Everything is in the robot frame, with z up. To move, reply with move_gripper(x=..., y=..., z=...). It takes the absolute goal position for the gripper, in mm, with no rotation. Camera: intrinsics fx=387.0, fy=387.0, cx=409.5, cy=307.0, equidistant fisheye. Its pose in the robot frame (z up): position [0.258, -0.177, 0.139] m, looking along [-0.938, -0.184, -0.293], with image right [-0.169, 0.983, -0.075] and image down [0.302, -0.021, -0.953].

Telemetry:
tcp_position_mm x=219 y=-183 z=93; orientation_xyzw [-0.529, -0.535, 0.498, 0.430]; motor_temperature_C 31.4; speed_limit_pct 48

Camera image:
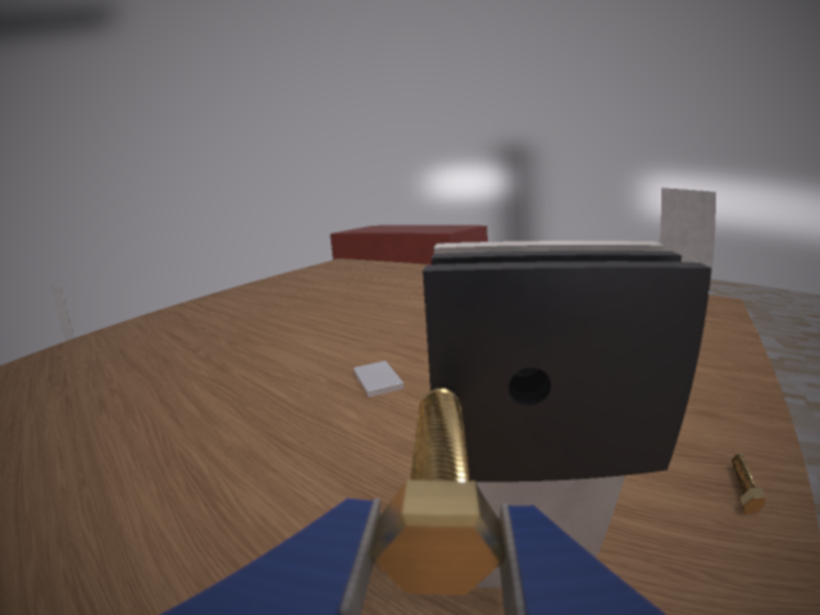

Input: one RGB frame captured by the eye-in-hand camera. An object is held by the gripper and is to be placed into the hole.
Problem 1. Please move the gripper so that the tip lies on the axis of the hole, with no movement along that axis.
move_gripper(x=219, y=-162, z=97)
